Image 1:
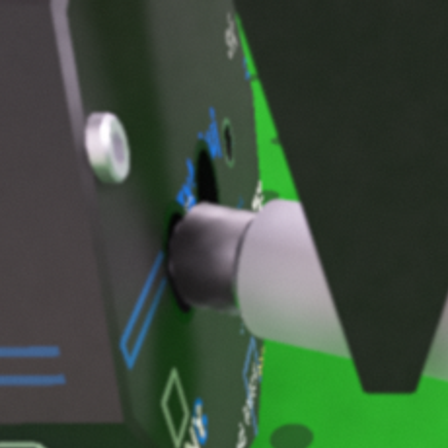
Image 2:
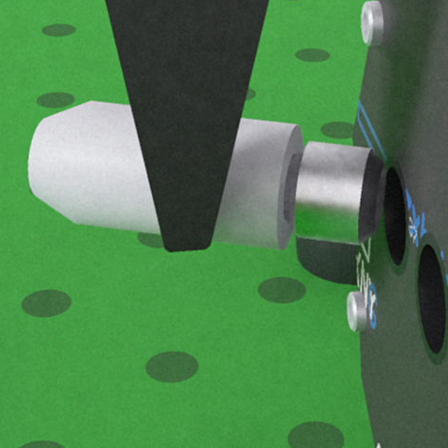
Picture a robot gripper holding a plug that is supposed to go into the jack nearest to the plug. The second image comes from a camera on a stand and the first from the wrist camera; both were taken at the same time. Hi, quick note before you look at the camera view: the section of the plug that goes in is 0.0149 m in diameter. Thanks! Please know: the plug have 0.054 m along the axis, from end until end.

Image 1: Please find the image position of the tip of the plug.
(189, 253)

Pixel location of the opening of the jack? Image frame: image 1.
(181, 263)

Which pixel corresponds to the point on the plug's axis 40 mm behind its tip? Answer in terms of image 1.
(444, 305)

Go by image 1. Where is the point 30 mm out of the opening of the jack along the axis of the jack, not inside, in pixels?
(377, 261)

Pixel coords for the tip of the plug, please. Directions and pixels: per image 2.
(380, 198)

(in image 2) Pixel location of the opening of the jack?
(394, 216)

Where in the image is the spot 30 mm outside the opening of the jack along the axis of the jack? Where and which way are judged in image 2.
(197, 228)

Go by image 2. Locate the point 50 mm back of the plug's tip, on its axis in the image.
(67, 160)

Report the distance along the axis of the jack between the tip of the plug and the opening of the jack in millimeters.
2.0 mm

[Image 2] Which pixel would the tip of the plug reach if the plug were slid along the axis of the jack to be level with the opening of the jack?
(393, 197)

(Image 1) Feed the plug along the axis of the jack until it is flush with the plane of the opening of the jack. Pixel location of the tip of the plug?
(176, 253)

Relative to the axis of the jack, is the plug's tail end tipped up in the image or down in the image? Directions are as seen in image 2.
up

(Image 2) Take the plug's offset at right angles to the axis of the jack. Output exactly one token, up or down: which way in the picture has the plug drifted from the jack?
up

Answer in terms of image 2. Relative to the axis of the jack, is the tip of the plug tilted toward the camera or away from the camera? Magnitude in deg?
toward, 18.3°
